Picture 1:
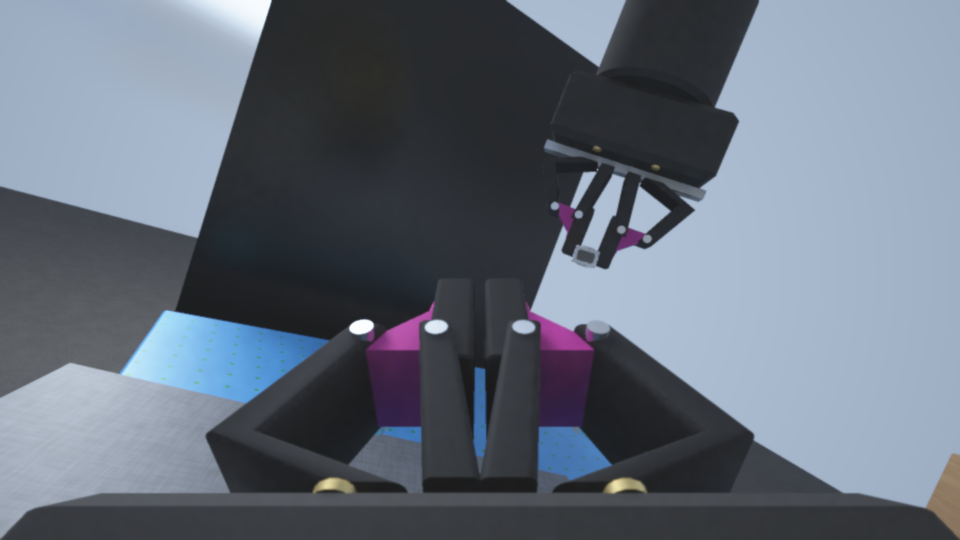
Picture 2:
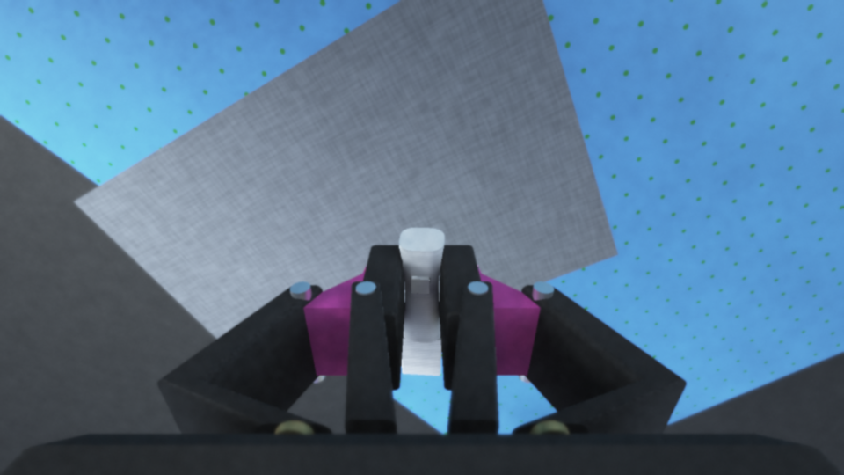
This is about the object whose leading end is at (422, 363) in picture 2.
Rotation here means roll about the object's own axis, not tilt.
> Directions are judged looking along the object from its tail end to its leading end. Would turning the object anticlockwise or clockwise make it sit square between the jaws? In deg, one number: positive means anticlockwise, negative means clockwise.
4.0
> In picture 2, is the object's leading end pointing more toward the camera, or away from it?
away
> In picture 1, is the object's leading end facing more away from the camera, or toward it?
toward
